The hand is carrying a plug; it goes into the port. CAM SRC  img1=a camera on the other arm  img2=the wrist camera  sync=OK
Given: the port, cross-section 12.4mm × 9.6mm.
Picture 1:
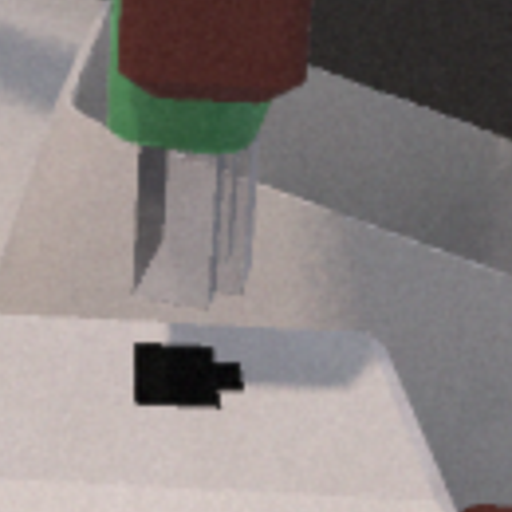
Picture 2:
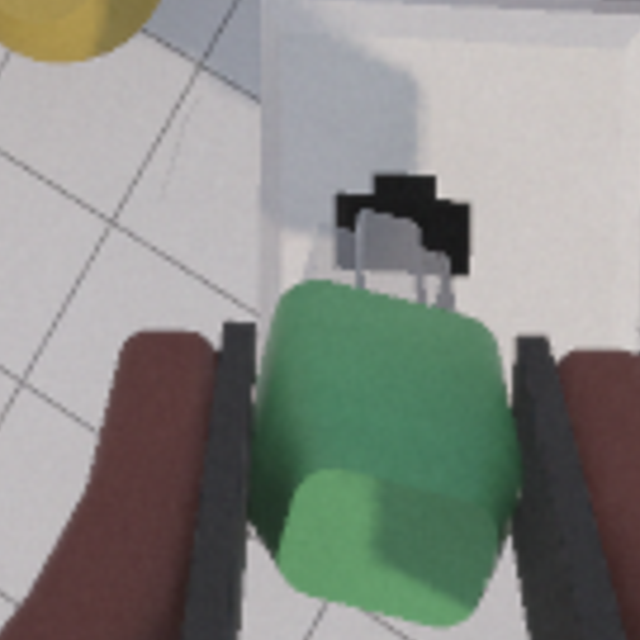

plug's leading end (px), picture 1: (184, 274)
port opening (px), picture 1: (175, 373)
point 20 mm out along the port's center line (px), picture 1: (187, 153)
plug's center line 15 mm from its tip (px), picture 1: (193, 115)
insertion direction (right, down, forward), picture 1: [-0.05, 0.99, 0.14]
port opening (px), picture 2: (402, 235)
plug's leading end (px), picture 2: (372, 272)
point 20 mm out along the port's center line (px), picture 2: (385, 348)
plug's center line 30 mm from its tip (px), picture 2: (384, 484)
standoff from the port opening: 8.4 mm
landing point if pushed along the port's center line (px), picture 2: (380, 229)
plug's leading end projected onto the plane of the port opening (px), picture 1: (179, 364)
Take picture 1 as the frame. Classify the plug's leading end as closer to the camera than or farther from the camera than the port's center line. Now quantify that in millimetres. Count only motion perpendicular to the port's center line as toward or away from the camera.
farther, 2.0 mm
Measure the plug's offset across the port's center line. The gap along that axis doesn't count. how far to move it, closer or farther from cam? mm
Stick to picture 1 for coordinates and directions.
closer, 2.0 mm
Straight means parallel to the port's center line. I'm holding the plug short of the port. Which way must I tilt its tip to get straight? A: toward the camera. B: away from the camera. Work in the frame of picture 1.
A
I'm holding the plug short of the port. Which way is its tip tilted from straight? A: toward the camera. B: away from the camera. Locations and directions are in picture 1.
B
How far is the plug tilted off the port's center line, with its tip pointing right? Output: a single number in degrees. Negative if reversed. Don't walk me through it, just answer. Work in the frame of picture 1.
0
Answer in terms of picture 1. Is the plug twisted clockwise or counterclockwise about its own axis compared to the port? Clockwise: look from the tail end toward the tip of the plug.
clockwise
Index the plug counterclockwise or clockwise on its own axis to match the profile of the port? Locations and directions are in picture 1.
counterclockwise
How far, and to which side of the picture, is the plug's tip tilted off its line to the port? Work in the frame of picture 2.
6° to the left
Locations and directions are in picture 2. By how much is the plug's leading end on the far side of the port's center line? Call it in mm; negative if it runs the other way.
-0.2
